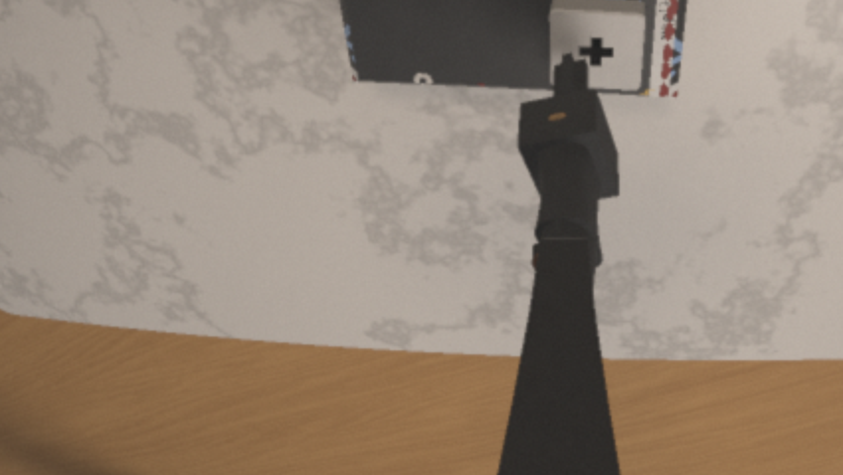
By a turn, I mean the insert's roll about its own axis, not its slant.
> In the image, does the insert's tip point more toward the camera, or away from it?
Away
